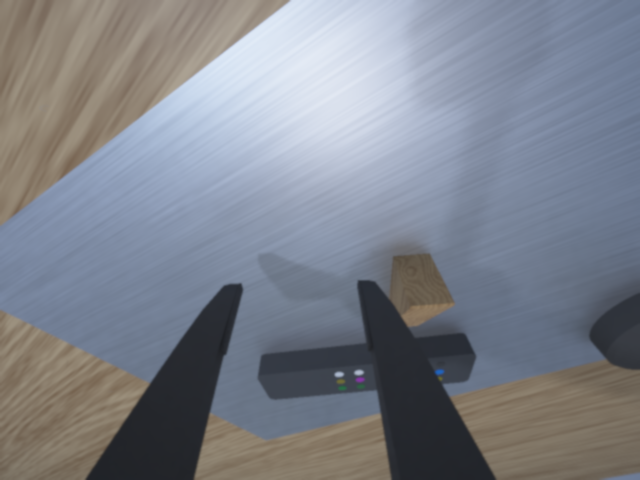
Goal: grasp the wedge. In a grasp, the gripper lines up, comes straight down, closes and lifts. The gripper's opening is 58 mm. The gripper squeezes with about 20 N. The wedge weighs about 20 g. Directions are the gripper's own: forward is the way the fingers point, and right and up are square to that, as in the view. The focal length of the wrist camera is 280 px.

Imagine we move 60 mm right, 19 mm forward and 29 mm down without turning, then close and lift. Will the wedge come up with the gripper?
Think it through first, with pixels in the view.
Open fingertips: [354, 293] and [446, 291]
Their height above the table: 13 mm
Way in: clear.
The fingers overlap it by 19 mm from their tips.
Width at the pads: 22 mm
Once gripped, the pads press on it about 5° from head-on.
Weight: about 20 g
Center of mass: [412, 298], 5 mm horizontally from the middle of where it's gripped
The pads can hold that.
Answer: Yes.

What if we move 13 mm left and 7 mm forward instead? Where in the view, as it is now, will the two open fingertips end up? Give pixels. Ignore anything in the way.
[219, 276] and [329, 273]

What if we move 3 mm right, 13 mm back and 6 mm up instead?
[240, 298] and [367, 294]
